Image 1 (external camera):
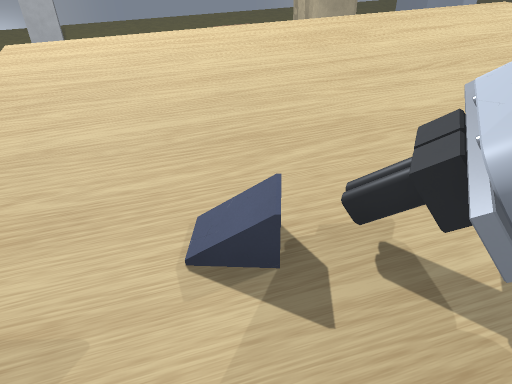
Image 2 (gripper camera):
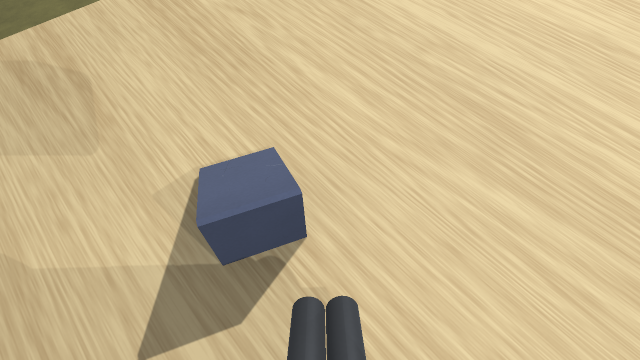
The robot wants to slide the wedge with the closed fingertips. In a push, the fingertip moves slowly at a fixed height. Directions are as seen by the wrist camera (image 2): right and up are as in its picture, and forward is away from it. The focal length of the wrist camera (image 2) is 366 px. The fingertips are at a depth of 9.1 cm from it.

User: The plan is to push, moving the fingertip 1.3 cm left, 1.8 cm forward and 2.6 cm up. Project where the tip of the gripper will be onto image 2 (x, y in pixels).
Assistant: [280, 209]

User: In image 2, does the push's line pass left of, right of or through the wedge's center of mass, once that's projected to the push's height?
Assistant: Right of it

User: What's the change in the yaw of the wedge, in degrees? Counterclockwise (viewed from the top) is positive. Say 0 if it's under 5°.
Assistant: 8
